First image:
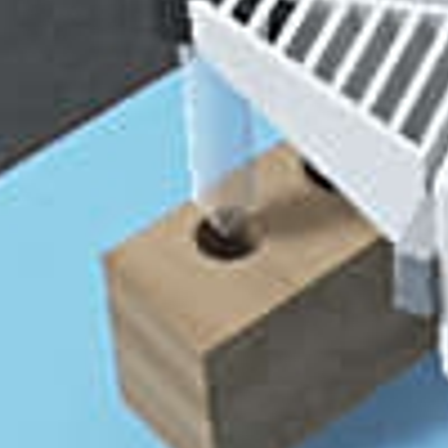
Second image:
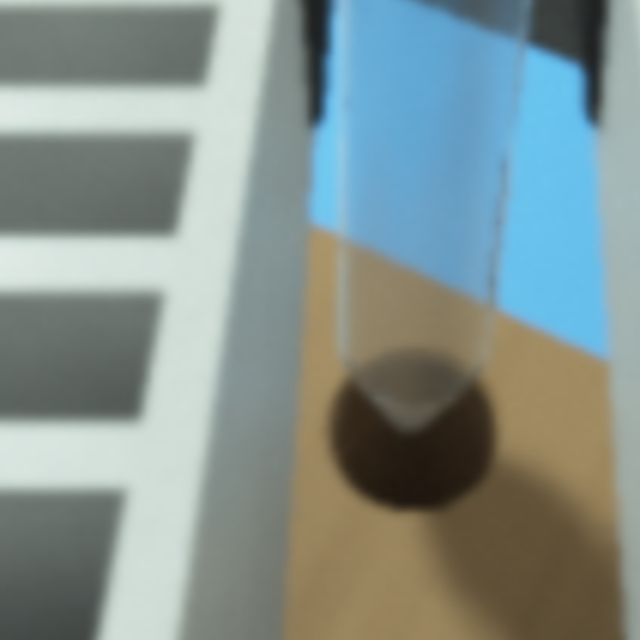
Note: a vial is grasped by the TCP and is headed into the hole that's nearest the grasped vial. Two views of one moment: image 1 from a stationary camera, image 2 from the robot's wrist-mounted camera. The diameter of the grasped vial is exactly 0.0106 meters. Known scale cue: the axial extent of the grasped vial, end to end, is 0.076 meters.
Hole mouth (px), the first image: [230, 232]
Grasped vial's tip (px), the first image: [227, 228]
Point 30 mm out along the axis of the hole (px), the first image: [219, 115]
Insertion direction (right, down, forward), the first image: [-0.04, 0.78, 0.63]
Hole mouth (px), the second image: [414, 428]
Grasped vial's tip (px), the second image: [409, 413]
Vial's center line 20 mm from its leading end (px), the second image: [421, 234]
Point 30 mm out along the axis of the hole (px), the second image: [407, 151]
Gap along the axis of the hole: 1.4 mm
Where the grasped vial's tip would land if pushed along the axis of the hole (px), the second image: [409, 424]
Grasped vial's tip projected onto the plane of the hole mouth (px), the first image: [227, 233]
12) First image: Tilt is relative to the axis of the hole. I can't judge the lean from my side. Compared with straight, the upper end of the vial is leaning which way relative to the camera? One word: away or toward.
away
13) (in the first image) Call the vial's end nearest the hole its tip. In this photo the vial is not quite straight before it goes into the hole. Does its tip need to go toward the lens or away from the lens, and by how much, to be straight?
Away from the lens, 3°
